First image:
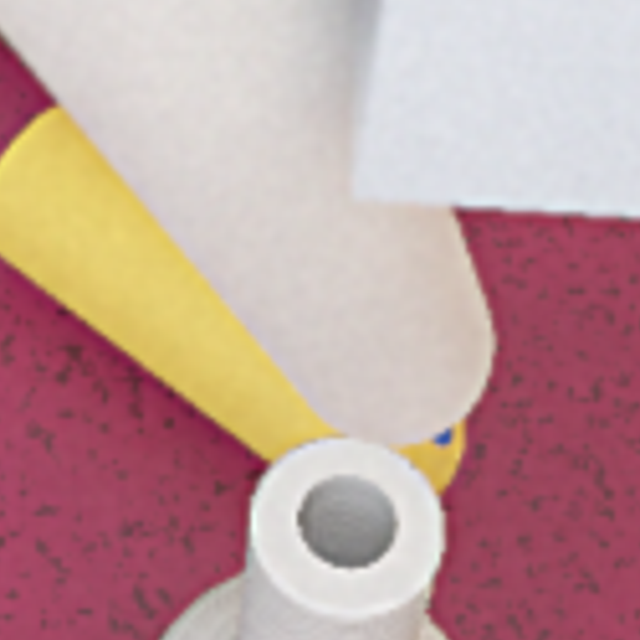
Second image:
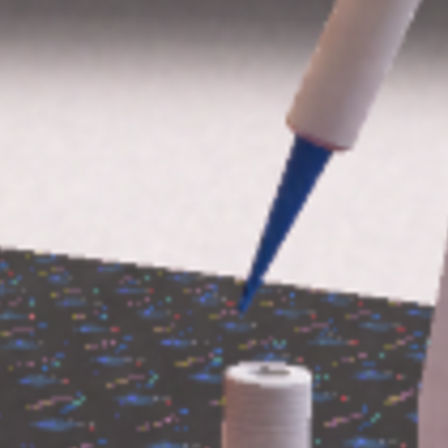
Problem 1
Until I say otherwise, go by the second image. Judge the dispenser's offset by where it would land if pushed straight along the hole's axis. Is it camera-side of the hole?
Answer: No.

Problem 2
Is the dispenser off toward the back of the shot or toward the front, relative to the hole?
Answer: Toward the back

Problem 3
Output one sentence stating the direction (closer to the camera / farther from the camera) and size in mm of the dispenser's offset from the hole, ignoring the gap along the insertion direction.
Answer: The dispenser is 3.6 mm farther from the camera.

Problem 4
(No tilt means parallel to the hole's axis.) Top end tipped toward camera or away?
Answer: toward

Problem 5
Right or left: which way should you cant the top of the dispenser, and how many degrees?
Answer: Left, 21 degrees

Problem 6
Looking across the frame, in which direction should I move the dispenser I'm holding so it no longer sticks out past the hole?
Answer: To the right.

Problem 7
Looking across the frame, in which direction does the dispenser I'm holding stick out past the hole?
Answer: To the left.

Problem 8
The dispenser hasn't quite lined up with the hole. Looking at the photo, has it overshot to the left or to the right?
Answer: It has overshot to the left.
